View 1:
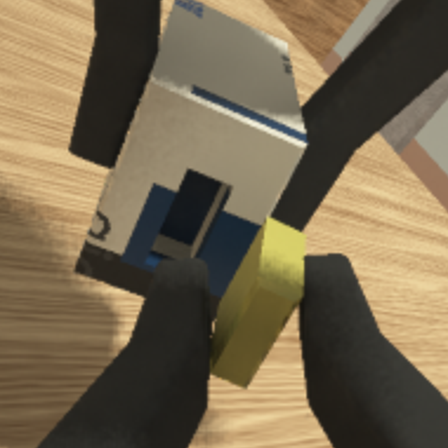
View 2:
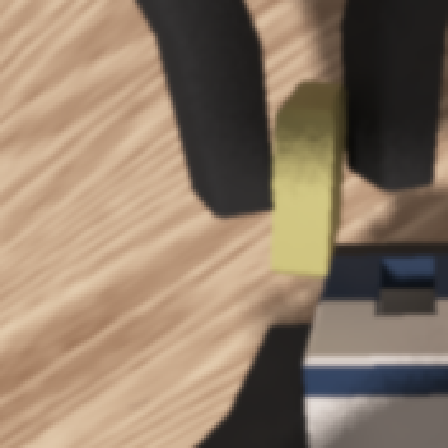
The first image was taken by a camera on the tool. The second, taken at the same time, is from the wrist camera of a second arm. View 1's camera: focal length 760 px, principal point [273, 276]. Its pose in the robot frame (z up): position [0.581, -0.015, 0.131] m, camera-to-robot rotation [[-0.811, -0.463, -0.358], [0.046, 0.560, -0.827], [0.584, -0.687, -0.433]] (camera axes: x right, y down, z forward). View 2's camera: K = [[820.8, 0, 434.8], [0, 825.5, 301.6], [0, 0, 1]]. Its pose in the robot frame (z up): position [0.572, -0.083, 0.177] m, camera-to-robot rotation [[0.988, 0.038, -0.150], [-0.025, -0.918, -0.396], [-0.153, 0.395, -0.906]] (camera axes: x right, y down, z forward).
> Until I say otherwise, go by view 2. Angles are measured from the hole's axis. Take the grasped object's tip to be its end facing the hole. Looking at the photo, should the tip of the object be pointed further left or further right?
It should be pointed further right.

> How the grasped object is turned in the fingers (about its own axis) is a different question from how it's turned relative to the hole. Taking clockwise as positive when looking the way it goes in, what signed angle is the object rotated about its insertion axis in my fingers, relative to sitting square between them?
27°
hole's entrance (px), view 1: [188, 225]
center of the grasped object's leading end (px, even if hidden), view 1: [261, 267]
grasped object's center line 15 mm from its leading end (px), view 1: [254, 315]
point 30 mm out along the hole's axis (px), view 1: [176, 331]
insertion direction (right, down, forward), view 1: [-0.04, -0.53, 0.85]
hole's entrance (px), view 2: [406, 284]
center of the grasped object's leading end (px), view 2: [308, 251]
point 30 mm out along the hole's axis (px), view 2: [401, 60]
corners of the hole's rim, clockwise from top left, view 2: [379, 258], [433, 257], [437, 315], [374, 315]
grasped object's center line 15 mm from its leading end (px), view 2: [312, 142]
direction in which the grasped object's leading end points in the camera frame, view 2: [-0.10, 0.90, 0.42]
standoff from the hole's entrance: 0.0052 m
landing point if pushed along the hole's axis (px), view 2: [310, 286]
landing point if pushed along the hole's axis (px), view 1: [261, 251]
